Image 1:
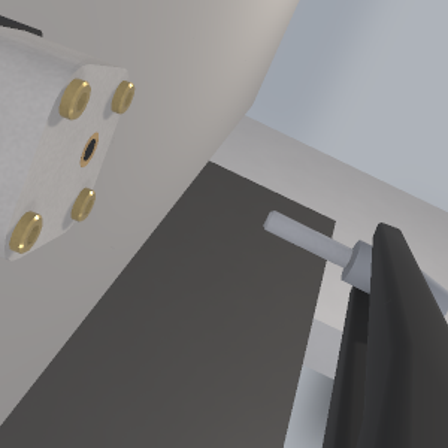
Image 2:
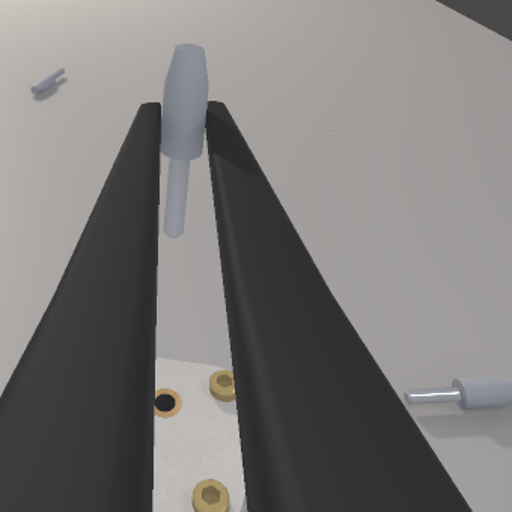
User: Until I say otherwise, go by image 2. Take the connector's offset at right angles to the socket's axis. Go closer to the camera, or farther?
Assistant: Closer.
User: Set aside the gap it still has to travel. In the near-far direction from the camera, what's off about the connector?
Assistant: It's too far from the camera.
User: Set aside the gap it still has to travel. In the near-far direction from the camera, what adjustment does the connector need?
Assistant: Move it nearer the camera.
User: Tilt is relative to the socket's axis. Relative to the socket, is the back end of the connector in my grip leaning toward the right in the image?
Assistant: Yes
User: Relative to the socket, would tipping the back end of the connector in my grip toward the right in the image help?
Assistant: No
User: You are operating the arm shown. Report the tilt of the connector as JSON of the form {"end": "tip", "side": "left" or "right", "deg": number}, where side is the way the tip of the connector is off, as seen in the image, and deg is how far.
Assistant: {"end": "tip", "side": "left", "deg": 6}
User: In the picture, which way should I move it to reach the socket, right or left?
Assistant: left
